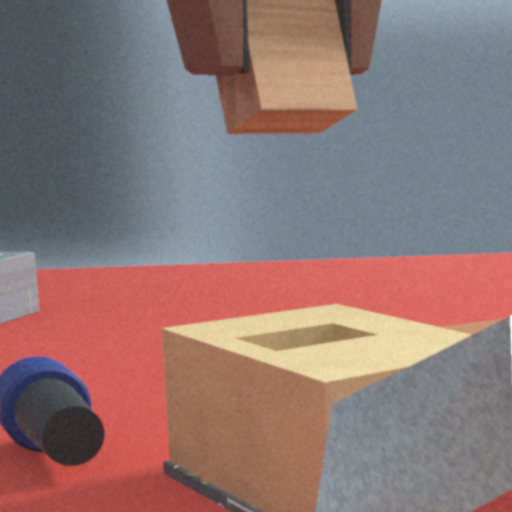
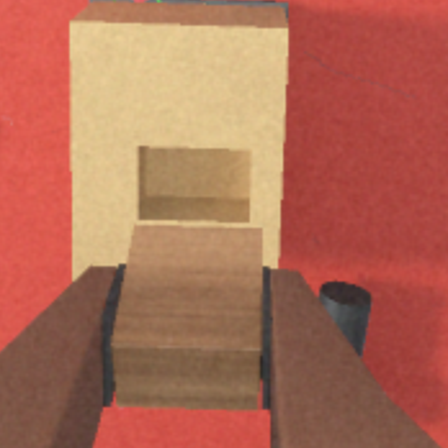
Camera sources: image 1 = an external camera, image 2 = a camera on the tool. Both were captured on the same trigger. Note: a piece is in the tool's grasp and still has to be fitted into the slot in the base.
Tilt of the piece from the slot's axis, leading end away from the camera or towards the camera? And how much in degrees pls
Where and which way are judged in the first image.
towards, 17°
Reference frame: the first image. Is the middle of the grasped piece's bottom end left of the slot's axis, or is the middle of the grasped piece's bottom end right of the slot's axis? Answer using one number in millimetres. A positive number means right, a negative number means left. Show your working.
Leading end at x=292, y=122, slot at x=306, y=336
Gap along the axis ≈ 45.8 mm
Pushed straight in, it lands at x=299, y=340
Its miss has a component of 6.8 px left
Scale that way ≈ 4.63 px/mm
Offset = 6.8 / 4.63 = 1.5 mm
Answer: -1.5
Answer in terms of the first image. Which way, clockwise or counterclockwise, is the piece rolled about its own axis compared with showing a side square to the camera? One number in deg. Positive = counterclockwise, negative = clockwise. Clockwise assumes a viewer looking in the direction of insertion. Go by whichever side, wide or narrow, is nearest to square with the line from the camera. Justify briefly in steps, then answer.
Across its leading end, its midline runs from x=244, y=122 to x=338, y=122
Square to the camera, that would run from x=237, y=133 to x=347, y=111
So it's rolled about 34° counterclockwise
Answer: 34
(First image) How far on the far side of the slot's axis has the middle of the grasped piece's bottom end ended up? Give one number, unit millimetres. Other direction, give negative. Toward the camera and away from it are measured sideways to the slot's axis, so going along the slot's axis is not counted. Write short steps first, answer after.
The first image: leading end at x=292, y=122, slot at x=306, y=336
The second image: leading end at x=199, y=256, slot at x=194, y=185
Let g be the gap along the axis, d the offset away from the first image's camera, and s the offset to the right in the first image
s ≈ -1.5 mm
In the first image it looks 44.0 mm out along the axis: 0.98 g + 0.2 d = 44.0
In the second image it looks 12.6 mm out along the axis: 0.34 g + 0.86 d - 0.38 s = 12.6
Solving: g = 45.7 mm, d = -4.1 mm
Answer: -4.1
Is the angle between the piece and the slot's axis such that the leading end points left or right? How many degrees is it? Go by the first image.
right, 10°
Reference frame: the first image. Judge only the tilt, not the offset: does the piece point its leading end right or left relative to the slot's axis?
right
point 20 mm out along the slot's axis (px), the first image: x=303, y=245
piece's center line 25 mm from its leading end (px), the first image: x=268, y=6
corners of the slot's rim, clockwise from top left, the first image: x=233, y=337, x=333, y=323, x=379, y=334, x=276, y=351
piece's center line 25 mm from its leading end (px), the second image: x=188, y=365
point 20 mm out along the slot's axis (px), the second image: x=188, y=217
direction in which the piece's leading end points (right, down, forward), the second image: [0.02, -0.54, 0.84]
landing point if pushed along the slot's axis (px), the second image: x=210, y=174
